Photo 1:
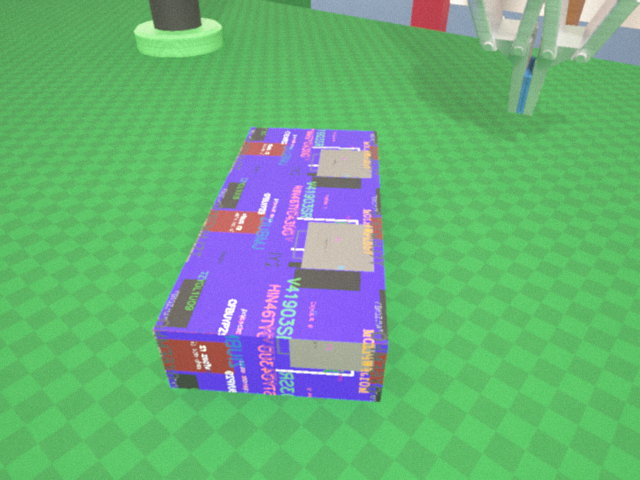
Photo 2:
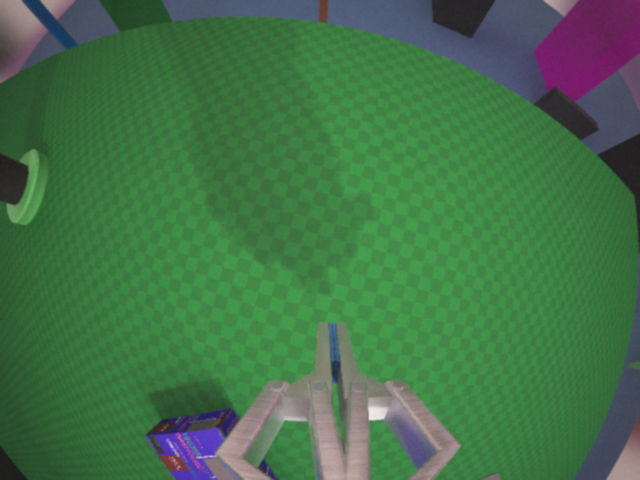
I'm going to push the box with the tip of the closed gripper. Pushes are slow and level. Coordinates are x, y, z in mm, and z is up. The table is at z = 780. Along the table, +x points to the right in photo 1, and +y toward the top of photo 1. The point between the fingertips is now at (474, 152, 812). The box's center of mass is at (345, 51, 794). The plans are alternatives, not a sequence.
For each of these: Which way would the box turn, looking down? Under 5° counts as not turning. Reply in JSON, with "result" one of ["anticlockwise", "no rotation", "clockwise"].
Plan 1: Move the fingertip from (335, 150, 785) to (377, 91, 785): {"result": "clockwise"}
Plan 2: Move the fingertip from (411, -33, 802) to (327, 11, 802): {"result": "clockwise"}
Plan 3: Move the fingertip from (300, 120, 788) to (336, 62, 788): {"result": "clockwise"}
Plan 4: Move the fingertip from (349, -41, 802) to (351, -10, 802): {"result": "no rotation"}
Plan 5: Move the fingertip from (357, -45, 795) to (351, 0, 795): {"result": "no rotation"}
